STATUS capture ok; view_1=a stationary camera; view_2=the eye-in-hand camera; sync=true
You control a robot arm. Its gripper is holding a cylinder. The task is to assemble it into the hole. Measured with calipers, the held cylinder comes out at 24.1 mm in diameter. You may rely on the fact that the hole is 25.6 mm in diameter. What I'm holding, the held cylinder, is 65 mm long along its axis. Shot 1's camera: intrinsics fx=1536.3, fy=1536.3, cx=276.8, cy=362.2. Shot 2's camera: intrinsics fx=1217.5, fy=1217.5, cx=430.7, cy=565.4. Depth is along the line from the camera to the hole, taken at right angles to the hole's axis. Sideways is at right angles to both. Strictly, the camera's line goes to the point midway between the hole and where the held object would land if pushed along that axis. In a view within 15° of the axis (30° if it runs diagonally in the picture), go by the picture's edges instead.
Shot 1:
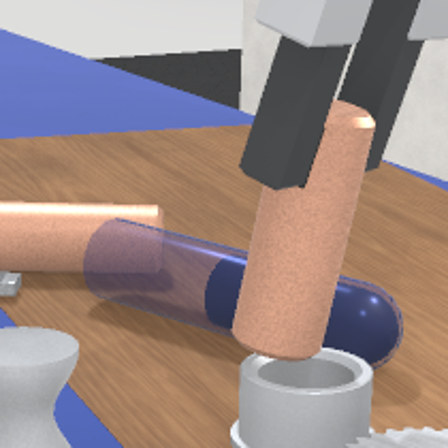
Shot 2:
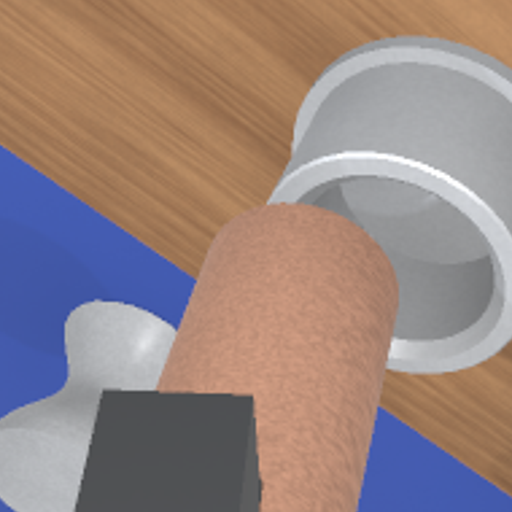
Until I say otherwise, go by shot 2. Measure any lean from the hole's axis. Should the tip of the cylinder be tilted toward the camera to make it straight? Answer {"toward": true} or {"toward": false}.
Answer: {"toward": true}
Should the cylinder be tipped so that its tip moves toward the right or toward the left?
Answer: Its tip should move toward the right.
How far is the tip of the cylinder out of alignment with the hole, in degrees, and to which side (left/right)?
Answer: 6.4 degrees, left
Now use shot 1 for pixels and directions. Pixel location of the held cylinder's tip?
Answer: (274, 345)
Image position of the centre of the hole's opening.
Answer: (306, 368)
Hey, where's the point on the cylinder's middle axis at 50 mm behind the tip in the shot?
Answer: (316, 164)
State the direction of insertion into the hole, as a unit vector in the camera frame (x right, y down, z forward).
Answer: [-0.04, 0.94, 0.35]
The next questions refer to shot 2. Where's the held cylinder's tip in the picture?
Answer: (305, 278)
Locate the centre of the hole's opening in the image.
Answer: (391, 274)
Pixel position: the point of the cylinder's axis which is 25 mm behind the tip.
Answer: (265, 415)
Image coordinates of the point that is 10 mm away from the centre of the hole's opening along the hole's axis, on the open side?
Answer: (368, 329)
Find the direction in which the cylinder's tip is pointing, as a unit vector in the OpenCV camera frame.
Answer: [0.11, -0.76, 0.64]
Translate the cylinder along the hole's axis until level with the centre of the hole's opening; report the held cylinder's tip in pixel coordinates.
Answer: (315, 257)
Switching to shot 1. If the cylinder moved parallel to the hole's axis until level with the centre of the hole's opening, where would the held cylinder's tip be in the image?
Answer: (274, 359)
